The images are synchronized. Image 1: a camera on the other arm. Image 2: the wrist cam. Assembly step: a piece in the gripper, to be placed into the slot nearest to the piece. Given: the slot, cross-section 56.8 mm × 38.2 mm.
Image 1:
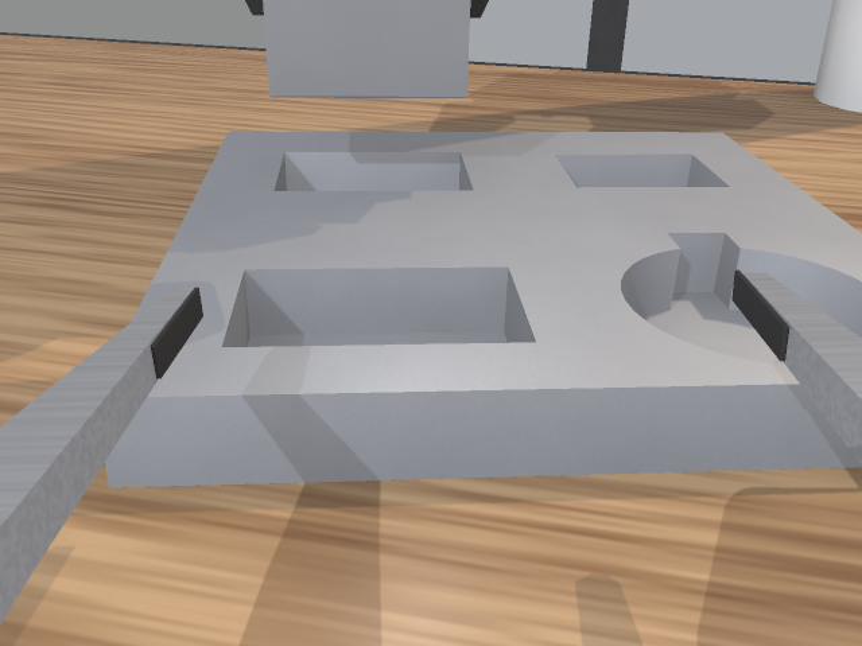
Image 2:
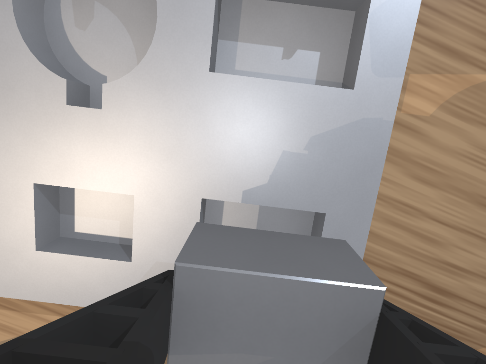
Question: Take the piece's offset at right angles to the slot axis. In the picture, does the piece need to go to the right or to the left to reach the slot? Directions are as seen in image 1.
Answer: It needs to go to the right.
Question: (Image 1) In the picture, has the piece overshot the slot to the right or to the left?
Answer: It has overshot to the left.
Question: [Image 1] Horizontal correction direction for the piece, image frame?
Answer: right
